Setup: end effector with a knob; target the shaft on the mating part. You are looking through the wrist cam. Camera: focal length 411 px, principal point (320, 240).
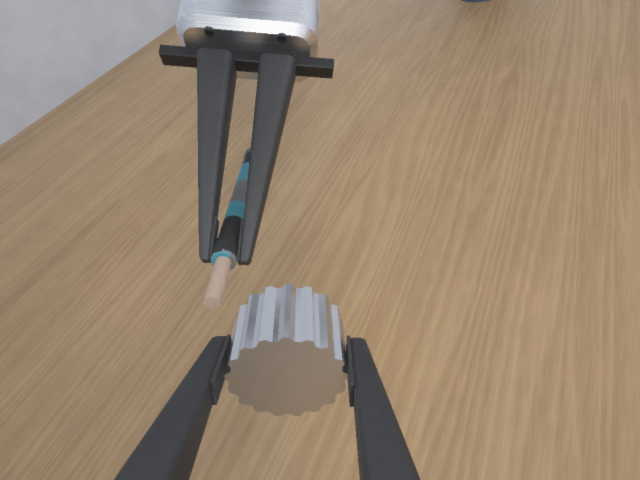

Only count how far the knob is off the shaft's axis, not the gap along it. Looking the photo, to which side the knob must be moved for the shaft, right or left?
Left
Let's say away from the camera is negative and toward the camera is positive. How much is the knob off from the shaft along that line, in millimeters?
+19.2 mm
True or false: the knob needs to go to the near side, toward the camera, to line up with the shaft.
False
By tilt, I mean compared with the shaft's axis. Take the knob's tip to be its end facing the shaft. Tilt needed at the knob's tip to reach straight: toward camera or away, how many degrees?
Toward, 2°
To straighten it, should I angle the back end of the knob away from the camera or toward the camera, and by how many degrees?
Away from the camera, 2 degrees
